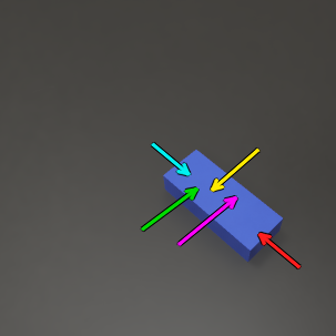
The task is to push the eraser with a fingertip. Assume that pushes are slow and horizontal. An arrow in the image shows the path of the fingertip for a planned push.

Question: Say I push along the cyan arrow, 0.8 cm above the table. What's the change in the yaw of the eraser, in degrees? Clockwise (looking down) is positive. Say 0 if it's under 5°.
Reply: 0
